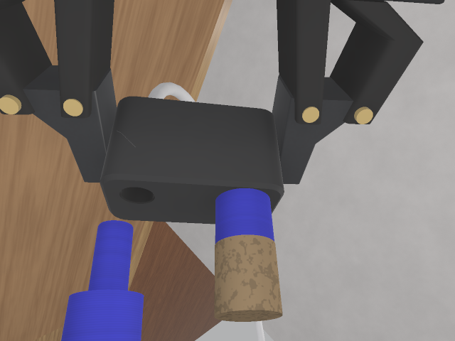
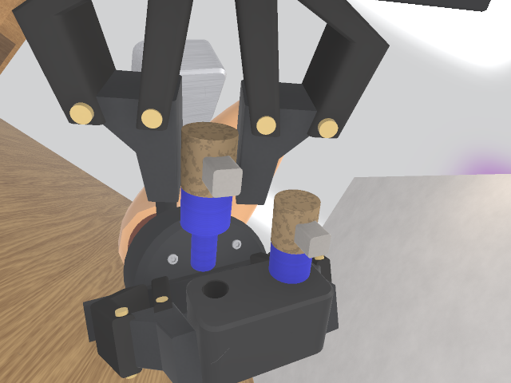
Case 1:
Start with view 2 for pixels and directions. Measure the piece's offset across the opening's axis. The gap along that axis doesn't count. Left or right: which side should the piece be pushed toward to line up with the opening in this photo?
right
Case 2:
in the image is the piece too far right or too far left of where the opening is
too far left
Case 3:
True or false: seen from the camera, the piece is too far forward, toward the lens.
False
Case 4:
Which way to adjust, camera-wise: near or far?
Near.
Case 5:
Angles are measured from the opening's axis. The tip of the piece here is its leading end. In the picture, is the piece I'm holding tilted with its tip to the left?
Yes
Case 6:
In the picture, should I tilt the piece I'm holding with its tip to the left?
No
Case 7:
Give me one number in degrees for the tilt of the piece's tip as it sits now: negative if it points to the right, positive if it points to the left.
+3.3°
